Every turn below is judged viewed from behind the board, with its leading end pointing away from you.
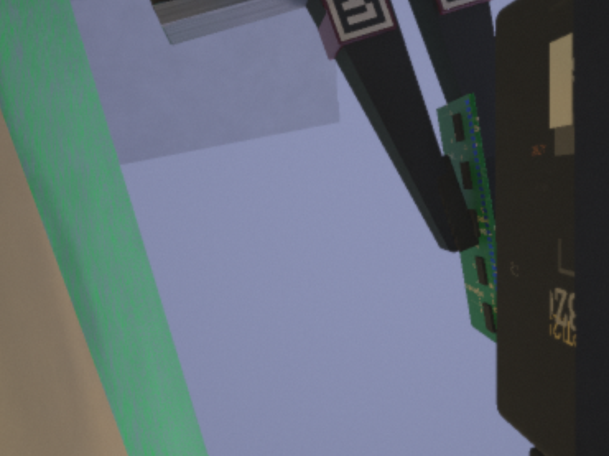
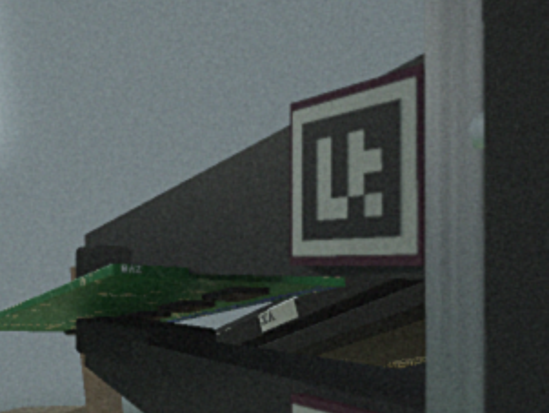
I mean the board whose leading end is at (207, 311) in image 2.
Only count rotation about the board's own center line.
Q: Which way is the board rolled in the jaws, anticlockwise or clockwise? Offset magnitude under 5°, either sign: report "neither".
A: Anticlockwise

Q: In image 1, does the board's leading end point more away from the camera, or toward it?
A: Toward

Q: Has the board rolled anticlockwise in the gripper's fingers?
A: Yes
